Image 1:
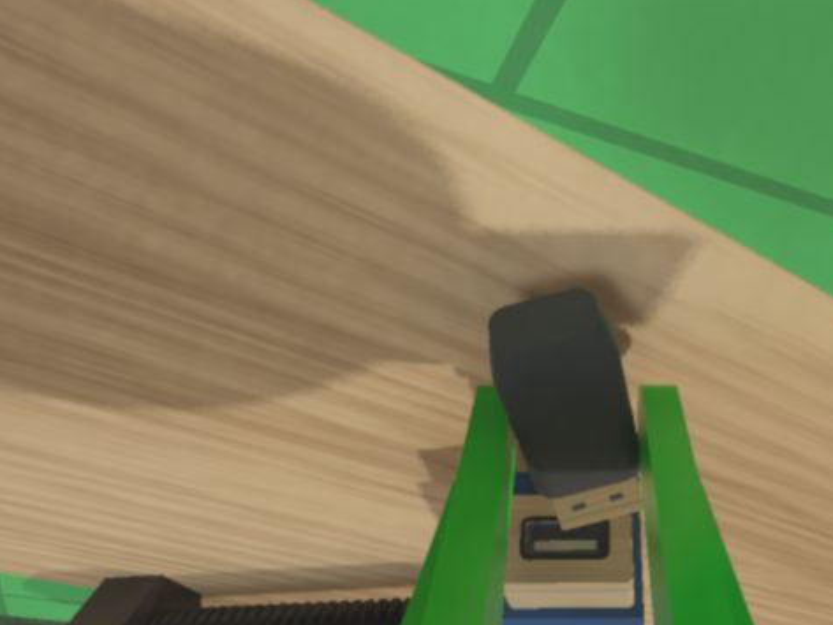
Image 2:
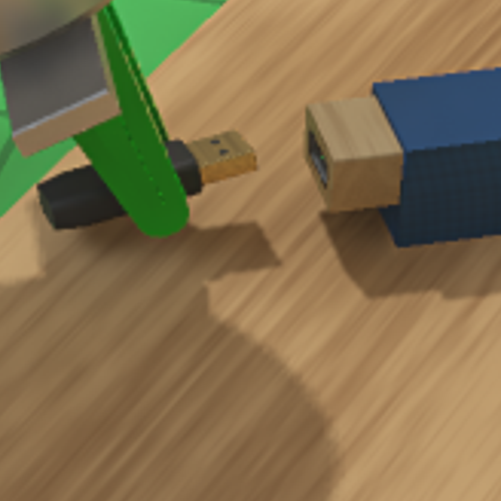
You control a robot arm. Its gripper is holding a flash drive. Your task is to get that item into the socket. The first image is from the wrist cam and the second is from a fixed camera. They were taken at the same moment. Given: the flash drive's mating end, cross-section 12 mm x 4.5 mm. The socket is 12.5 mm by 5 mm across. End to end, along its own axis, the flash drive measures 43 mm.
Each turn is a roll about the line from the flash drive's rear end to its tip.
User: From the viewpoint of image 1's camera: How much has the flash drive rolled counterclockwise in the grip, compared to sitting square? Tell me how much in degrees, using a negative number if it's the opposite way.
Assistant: 11

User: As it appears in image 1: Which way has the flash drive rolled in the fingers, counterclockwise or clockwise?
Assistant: counterclockwise

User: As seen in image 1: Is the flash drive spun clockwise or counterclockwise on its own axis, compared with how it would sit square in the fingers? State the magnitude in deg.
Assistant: 11 degrees counterclockwise
